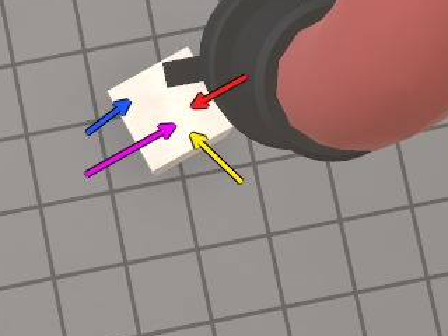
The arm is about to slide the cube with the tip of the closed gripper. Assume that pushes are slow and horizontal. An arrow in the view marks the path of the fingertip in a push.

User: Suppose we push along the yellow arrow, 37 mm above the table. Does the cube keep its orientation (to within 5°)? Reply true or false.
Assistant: true
